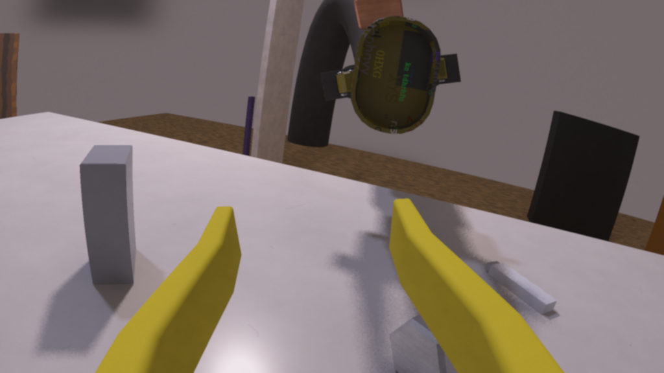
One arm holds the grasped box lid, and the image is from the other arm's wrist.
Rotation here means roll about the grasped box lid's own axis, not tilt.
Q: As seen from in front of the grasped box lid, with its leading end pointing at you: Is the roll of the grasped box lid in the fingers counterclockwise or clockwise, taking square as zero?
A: Clockwise

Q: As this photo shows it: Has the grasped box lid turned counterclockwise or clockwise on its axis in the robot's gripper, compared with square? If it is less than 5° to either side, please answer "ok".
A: Clockwise

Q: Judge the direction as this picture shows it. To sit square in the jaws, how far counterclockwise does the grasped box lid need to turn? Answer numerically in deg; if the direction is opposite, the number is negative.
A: 18.3

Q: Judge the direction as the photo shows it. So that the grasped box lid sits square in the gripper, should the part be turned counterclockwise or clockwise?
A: Counterclockwise
